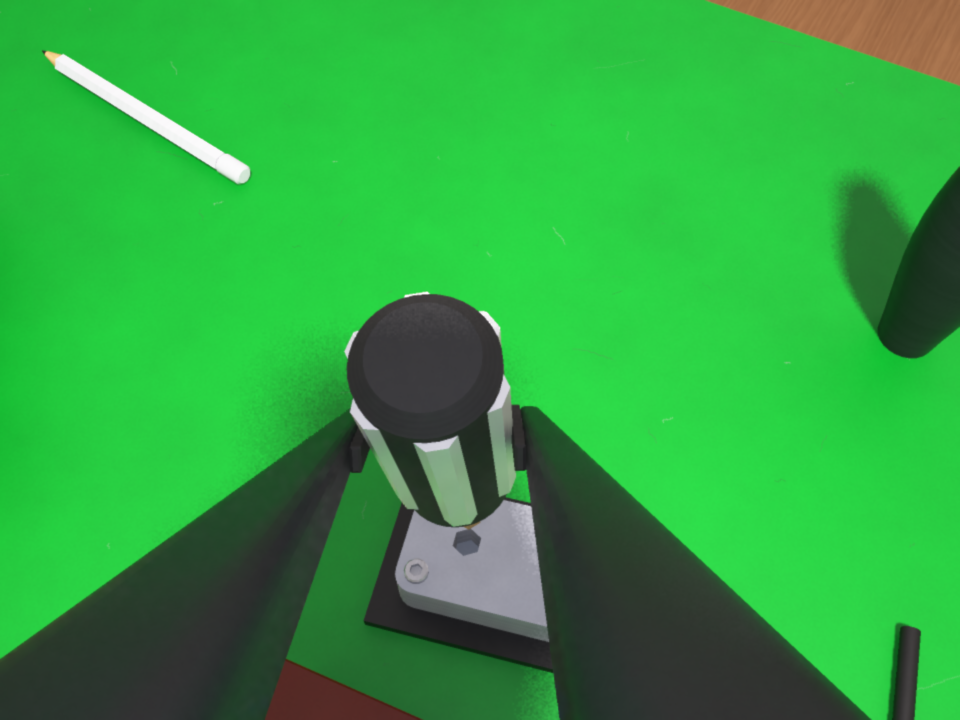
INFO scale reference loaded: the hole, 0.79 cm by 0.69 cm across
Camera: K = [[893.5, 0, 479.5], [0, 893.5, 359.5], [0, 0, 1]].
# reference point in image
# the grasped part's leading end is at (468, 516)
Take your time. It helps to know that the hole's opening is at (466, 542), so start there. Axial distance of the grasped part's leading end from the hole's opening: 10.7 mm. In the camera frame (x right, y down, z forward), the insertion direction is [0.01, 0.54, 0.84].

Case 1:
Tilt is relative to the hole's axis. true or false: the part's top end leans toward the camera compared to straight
true
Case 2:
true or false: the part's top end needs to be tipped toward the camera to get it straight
false
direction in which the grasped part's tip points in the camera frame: [0.05, 0.39, 0.92]
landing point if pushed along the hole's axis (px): (469, 532)
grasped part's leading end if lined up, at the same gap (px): (466, 526)
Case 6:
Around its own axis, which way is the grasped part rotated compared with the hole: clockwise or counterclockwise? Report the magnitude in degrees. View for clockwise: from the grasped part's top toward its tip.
14.8° counterclockwise
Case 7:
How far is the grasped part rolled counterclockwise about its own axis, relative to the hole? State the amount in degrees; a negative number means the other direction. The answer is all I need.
14.8
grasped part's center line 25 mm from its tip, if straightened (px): (467, 474)
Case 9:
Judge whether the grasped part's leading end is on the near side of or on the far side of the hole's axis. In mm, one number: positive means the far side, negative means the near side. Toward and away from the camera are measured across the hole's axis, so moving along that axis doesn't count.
2.7
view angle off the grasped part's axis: 13.5°
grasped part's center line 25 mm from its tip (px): (461, 491)
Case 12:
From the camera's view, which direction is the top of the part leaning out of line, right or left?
Left
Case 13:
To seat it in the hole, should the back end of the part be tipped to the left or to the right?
right
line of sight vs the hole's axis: 21.2°
